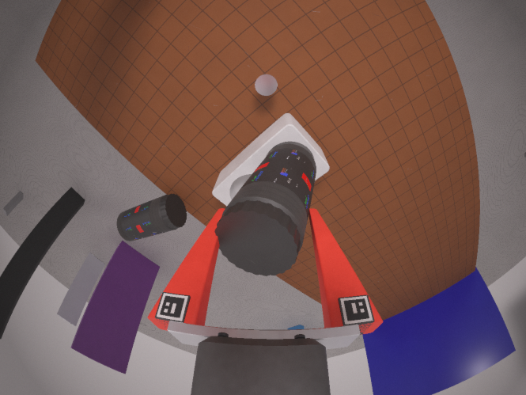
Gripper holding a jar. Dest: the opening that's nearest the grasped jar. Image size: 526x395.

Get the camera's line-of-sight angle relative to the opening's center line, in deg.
27.8
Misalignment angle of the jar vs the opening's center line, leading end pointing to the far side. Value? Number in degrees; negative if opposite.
7.4
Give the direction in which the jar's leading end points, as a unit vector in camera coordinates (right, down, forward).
[0.23, -0.50, 0.83]
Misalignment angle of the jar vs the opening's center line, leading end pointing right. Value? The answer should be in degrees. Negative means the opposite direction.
12.7
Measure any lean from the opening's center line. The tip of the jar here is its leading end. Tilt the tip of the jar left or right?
Left
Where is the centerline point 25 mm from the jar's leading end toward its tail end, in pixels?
(286, 177)
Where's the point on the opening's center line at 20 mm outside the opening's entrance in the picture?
(290, 172)
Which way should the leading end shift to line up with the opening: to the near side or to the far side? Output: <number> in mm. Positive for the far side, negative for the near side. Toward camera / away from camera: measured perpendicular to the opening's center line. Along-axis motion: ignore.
3
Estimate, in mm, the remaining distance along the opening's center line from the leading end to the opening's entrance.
Can't tell exactly at this size: probably 5 to 34 mm. A closer look would settle it.
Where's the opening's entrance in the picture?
(289, 164)
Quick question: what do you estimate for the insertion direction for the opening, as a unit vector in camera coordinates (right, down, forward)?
[0.00, -0.60, 0.80]
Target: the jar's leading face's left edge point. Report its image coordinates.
(267, 169)
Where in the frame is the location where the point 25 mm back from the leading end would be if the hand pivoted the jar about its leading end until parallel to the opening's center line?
(291, 179)
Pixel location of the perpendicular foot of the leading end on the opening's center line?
(290, 170)
